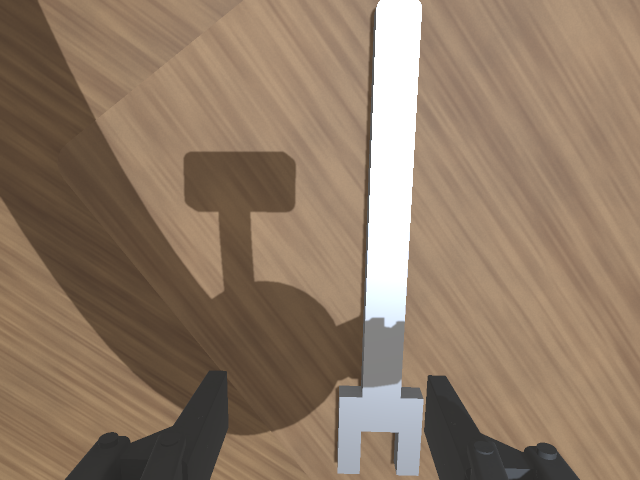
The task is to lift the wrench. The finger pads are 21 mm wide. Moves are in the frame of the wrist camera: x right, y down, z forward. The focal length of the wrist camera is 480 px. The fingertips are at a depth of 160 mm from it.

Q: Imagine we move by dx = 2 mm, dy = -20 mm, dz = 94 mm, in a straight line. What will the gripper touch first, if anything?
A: The wrench

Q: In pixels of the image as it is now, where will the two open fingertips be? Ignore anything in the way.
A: (265, 302) and (390, 305)

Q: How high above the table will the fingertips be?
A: -9 mm

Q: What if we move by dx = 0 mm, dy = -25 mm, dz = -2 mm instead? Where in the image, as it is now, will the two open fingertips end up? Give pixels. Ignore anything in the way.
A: (226, 326) and (427, 329)

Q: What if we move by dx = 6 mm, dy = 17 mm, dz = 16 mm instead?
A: (253, 432) and (433, 436)
